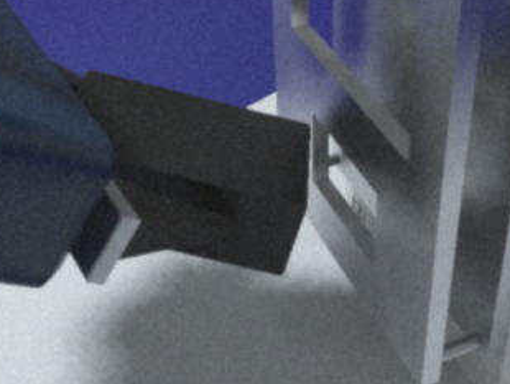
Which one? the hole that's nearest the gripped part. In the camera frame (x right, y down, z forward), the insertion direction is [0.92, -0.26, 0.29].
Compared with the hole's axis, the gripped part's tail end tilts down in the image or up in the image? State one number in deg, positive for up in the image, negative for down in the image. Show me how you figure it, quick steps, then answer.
Tip at (298, 197)
50 mm back along its center line: (153, 163)
If it were straight, that would be at (156, 241)
The difference has a component of 76.9 px up in the image
At about 3.06 px/mm, that's 76.9 / 3.06 = 25.1 mm
Its tail end leans asin(25.1 / 50) = 30° that way, so its tip points down in the image
Answer: +30
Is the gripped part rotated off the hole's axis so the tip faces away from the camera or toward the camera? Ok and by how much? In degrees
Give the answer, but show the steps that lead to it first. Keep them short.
If it were straight, the gripped part would be seen about 73° from end-on
It's seen about 82° from end-on
Its tail end leans 82 - 73 = 9° away from the camera, so its tip points toward the camera
Answer: Toward, 9°
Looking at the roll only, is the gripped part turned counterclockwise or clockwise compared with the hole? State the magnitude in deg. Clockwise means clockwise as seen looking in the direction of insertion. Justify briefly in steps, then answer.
Across its tip, its midline runs from (287, 228) to (309, 165)
Matched to the hole, that would run from (287, 229) to (309, 165)
So it's rolled about 0°
Answer: 0°
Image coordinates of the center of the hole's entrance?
(342, 187)
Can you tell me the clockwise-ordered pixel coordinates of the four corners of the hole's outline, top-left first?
(312, 112), (376, 194), (373, 266), (312, 181)
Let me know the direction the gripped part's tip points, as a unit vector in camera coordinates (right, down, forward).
[0.97, 0.24, 0.09]
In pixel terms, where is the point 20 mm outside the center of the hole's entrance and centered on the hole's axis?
(288, 204)
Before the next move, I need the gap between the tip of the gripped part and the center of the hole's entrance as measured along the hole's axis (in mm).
15.9 mm
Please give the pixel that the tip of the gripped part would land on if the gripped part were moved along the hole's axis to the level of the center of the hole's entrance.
(340, 184)
